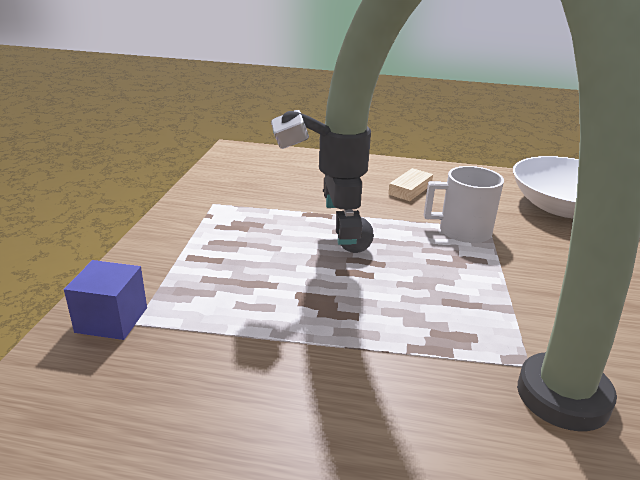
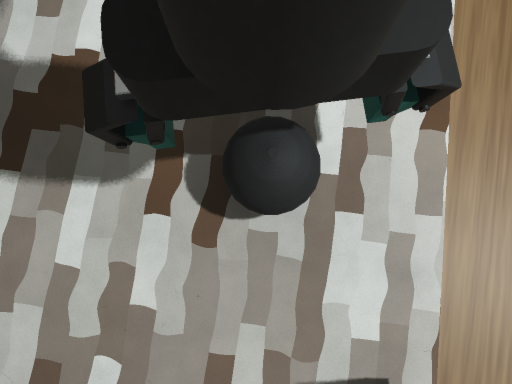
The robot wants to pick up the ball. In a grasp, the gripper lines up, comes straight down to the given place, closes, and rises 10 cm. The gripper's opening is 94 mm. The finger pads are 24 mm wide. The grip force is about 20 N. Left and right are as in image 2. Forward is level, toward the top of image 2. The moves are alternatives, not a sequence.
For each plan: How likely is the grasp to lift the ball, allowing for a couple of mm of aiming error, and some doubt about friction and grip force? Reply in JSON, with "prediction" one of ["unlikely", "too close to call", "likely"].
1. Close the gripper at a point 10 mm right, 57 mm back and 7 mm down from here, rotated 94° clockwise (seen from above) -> {"prediction": "unlikely"}
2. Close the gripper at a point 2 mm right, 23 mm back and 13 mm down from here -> {"prediction": "likely"}
